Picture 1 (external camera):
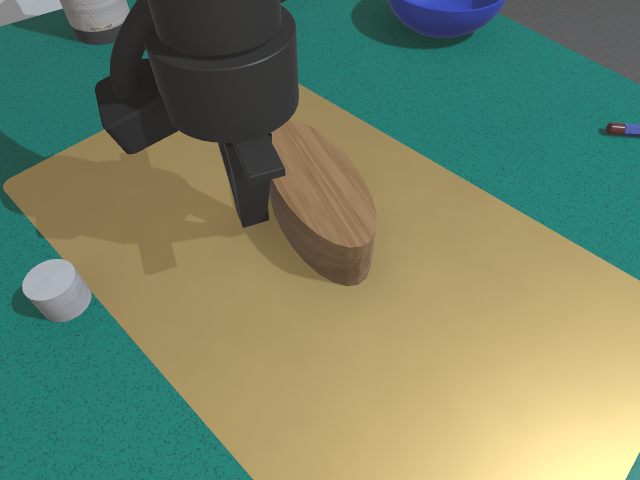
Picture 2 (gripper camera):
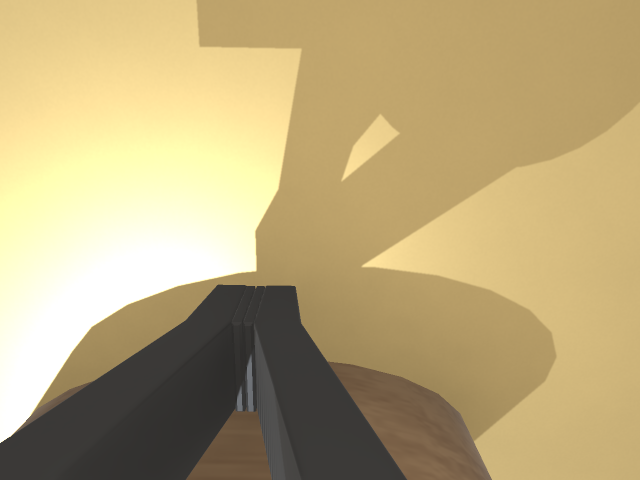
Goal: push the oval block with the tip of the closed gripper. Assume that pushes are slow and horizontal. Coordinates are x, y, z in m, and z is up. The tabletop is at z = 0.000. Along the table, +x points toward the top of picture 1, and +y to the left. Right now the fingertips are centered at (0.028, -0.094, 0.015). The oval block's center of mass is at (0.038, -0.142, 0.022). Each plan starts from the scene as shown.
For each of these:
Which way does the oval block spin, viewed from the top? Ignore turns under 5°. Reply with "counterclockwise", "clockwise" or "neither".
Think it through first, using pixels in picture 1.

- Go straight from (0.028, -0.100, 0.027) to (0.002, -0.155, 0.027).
Center of mass: (316, 198)
Path: (258, 204) to (335, 232)
Looking along the push, its line passes 0.027 m right of the center of mass.
Pushing on the right turns it counterclockwise.
Answer: counterclockwise

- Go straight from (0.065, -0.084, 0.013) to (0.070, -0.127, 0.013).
Center of mass: (316, 198)
Path: (243, 182) to (298, 177)
Looking along the push, its line passes 0.033 m left of the center of mass.
Pushing on the left turns it clockwise.
Answer: clockwise

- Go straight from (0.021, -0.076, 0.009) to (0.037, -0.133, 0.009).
Center of mass: (316, 198)
Path: (227, 227) to (306, 211)
The line of the push goes through the center of mass.
That leaves almost no lever to turn it.
Answer: neither

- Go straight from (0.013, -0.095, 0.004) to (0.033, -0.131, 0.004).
Center of mass: (316, 198)
Path: (253, 240) to (302, 220)
The line of the push goes through the center of mass.
That leaves almost no lever to turn it.
Answer: neither

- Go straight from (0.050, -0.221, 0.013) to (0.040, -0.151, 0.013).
Center of mass: (316, 198)
Path: (419, 195) to (328, 205)
The line of the push goes through the center of mass.
That leaves almost no lever to turn it.
Answer: neither

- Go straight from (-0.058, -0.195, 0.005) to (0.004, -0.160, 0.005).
Center of mass: (316, 198)
Path: (398, 327) to (342, 249)
The line of the push goes through the center of mass.
That leaves almost no lever to turn it.
Answer: neither

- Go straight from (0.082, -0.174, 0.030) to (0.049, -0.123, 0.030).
Center of mass: (316, 198)
Path: (357, 151) to (291, 180)
Looking along the push, its line passes 0.019 m right of the center of mass.
Pushing on the right turns it counterclockwise.
Answer: counterclockwise

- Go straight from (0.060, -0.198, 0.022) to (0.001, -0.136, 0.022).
Center of mass: (316, 198)
Path: (389, 178) to (307, 238)
Looking along the push, its line passes 0.023 m left of the center of mass.
Pushing on the left turns it clockwise.
Answer: clockwise
